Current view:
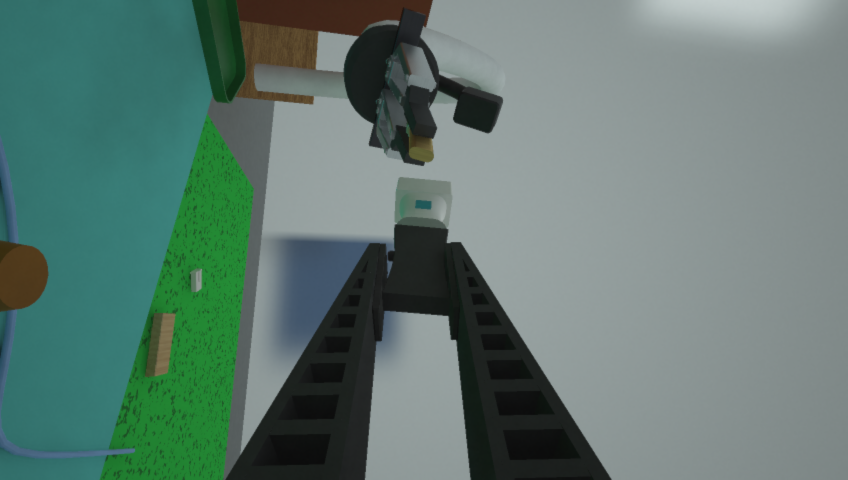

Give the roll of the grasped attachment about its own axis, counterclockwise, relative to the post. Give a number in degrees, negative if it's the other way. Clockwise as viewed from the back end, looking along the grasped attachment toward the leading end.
12.0
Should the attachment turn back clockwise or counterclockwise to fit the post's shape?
clockwise
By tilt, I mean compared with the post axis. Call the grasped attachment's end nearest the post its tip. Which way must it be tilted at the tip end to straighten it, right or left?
left
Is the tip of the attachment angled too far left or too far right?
Too far right
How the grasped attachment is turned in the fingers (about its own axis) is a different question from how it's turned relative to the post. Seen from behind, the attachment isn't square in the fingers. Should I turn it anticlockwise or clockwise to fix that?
anticlockwise
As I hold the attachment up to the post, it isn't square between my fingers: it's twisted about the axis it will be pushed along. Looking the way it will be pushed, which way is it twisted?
Clockwise
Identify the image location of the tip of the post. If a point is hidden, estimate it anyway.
(421, 154)
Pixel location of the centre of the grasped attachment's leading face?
(423, 195)
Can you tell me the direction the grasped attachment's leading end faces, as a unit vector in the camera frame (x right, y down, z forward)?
[0.03, -0.55, 0.83]
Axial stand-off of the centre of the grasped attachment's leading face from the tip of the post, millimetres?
54 mm
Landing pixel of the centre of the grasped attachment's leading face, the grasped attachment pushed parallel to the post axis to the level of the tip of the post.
(421, 154)
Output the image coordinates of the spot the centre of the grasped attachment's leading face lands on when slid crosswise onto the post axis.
(423, 195)
